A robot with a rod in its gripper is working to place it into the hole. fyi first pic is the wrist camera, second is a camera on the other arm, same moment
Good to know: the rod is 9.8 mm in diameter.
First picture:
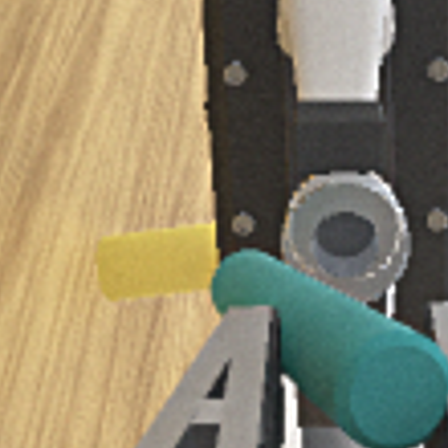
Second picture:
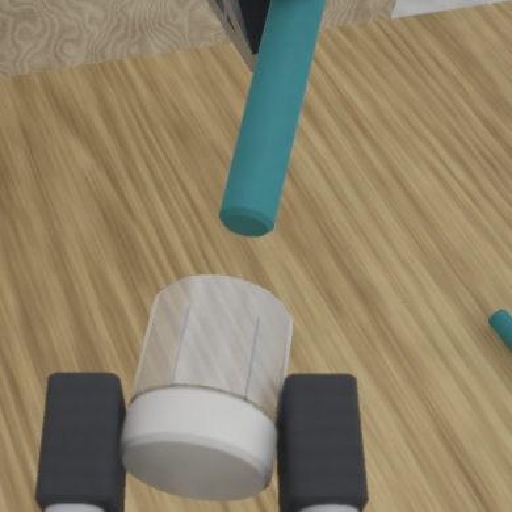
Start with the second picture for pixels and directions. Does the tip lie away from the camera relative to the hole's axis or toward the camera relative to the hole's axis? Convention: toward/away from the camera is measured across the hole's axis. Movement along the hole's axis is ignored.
Away

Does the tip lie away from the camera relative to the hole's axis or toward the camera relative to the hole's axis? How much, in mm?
12.9 mm away

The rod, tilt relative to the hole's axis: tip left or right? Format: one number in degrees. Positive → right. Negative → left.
-3

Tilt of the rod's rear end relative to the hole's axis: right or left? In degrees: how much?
3° right

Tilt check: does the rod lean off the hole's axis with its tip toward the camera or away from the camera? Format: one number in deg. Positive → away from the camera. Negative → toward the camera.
16

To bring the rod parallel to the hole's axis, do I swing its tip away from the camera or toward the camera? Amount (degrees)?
16° toward

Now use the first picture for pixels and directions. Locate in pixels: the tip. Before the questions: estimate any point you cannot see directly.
(246, 287)

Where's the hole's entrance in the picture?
(345, 244)

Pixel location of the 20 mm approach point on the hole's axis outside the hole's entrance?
(346, 270)

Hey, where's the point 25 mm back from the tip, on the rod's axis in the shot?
(292, 319)

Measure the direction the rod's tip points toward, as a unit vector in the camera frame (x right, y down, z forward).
[-0.27, -0.28, 0.92]

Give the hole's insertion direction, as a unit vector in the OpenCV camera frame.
[0.01, -0.36, 0.93]

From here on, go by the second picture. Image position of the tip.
(245, 226)

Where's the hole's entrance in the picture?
(222, 317)

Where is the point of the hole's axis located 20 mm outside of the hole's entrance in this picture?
(243, 209)

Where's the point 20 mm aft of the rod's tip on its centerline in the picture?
(269, 122)

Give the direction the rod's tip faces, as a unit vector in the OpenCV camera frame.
[-0.23, 0.96, -0.17]

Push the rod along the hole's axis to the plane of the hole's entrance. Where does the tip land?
(219, 365)

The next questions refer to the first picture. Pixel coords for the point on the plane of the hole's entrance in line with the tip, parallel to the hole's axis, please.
(261, 247)

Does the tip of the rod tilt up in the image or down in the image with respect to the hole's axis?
Down

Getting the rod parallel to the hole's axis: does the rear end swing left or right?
Left
